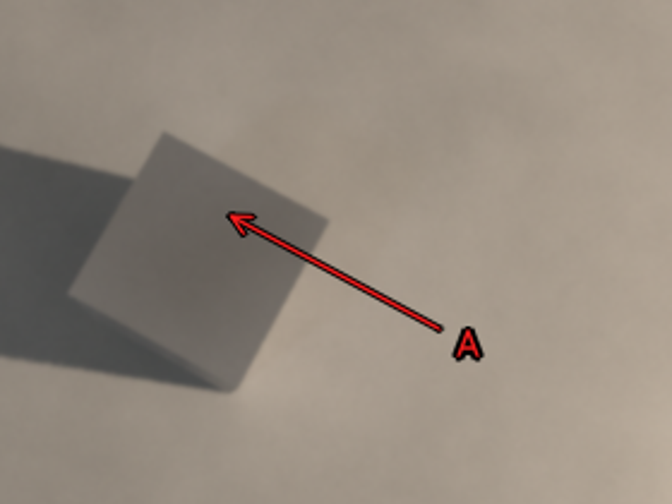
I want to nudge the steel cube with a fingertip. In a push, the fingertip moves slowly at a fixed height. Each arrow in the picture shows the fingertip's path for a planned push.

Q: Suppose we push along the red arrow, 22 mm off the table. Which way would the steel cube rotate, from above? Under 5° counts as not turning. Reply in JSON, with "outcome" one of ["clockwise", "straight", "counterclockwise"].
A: {"outcome": "counterclockwise"}
